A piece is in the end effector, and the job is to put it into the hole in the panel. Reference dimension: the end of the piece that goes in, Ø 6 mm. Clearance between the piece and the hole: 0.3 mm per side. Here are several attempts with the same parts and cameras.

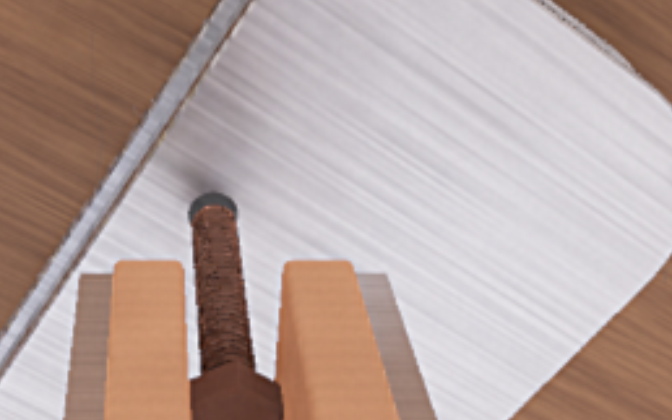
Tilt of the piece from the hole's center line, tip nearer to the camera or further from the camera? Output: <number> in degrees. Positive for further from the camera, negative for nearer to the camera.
0.0
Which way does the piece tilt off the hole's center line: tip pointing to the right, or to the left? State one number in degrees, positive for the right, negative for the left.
0.0
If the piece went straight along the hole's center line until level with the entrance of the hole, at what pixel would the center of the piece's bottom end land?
[213, 215]
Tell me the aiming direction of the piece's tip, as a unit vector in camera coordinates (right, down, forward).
[0.00, -0.58, 0.81]

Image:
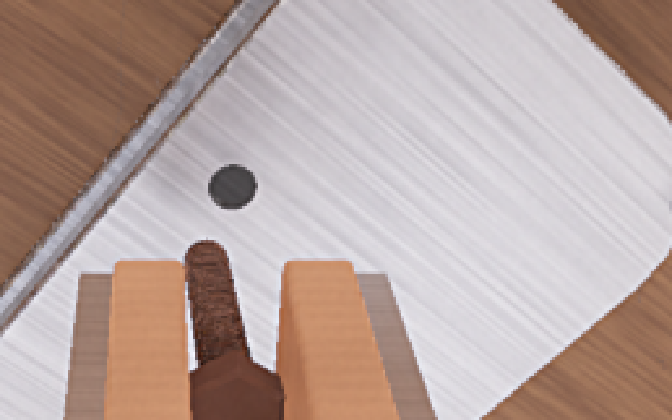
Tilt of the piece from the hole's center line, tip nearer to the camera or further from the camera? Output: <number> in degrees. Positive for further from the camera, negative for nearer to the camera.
7.9
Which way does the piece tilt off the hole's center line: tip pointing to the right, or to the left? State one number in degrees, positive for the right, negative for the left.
-2.3
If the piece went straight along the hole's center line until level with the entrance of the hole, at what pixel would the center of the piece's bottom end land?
[203, 225]
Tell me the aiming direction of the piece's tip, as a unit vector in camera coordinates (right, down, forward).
[-0.02, -0.46, 0.89]

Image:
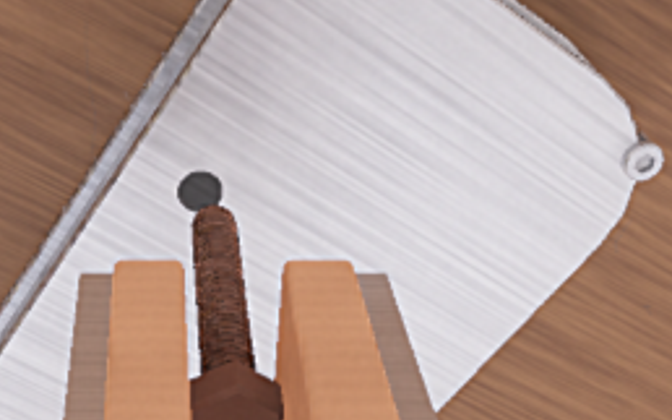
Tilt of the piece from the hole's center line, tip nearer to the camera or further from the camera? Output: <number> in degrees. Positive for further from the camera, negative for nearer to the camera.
1.3
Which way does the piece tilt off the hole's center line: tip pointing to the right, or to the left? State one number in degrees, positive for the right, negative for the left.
0.9
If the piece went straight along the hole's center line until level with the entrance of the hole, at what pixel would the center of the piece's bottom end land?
[206, 166]
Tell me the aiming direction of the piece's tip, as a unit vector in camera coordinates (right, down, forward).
[0.00, -0.58, 0.81]

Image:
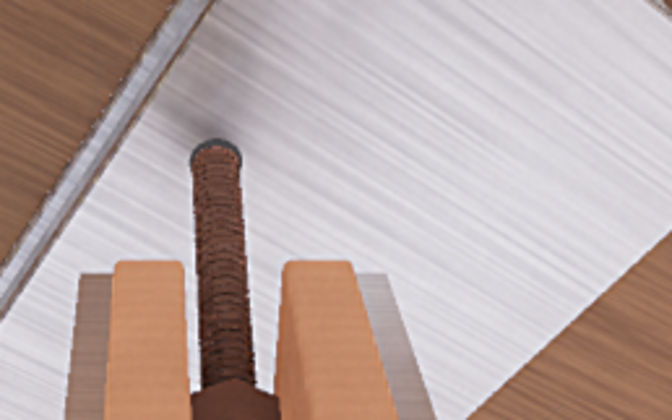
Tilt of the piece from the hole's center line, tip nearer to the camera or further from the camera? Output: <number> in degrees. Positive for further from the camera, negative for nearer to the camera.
-9.3
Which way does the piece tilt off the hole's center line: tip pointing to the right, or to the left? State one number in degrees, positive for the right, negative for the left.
1.0
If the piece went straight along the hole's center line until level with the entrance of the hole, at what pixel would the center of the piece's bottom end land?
[215, 162]
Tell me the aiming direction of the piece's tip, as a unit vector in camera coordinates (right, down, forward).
[0.00, -0.77, 0.64]

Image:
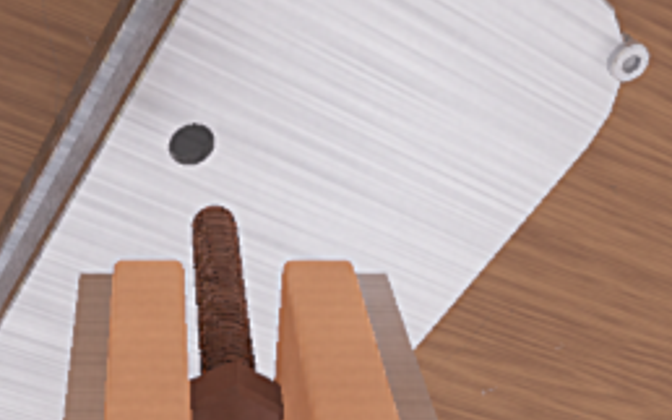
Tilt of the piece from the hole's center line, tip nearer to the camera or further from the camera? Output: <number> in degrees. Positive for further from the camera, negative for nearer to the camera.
10.6
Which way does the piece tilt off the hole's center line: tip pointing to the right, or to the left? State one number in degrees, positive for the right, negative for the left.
6.7
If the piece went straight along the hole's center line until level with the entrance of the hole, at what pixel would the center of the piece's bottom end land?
[188, 156]
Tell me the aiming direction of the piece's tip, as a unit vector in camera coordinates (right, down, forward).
[0.00, -0.58, 0.81]

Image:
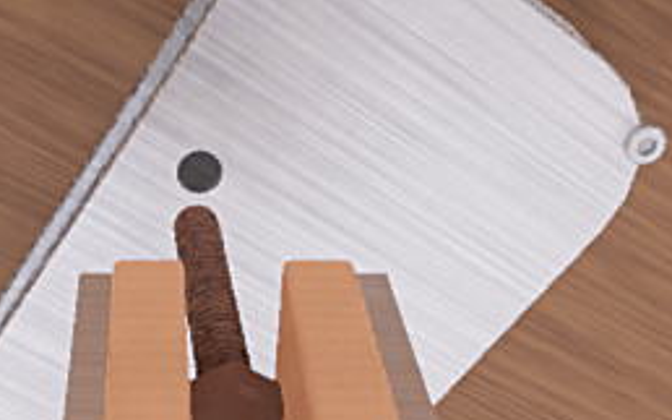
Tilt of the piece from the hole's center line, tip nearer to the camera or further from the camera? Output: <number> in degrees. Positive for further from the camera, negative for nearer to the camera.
-0.4
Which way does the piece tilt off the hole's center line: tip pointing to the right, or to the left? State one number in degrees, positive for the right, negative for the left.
-3.2
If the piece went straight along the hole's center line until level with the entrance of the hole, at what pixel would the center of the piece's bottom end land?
[191, 163]
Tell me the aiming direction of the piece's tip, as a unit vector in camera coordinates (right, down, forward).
[-0.06, -0.58, 0.81]

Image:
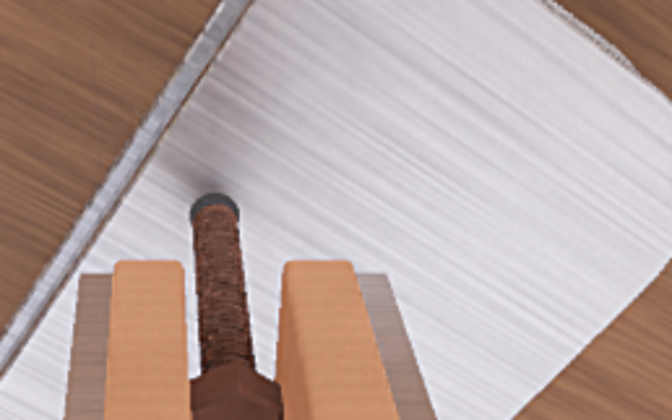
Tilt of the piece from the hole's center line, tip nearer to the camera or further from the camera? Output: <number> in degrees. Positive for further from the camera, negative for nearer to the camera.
-0.1
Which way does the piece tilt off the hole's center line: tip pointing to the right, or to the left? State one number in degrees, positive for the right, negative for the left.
0.2
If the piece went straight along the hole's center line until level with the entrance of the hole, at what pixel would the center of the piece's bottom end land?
[214, 216]
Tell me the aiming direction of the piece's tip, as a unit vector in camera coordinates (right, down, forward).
[0.00, -0.58, 0.81]

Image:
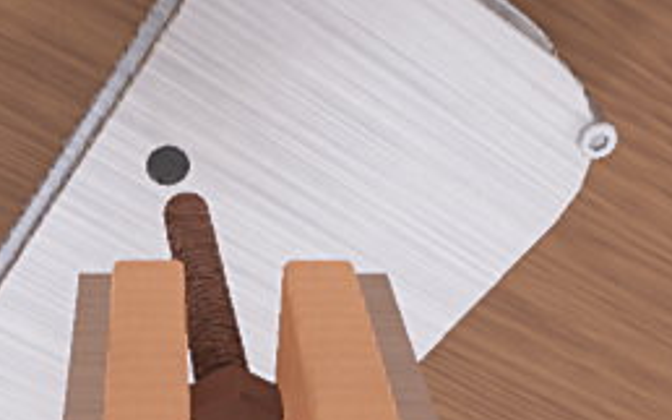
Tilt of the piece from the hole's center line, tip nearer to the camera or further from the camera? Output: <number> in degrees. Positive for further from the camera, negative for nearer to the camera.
-0.3
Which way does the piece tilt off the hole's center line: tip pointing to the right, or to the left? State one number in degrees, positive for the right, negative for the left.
-5.0
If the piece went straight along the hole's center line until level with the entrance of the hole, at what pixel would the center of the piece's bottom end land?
[181, 125]
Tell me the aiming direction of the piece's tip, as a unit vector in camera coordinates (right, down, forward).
[-0.09, -0.62, 0.78]
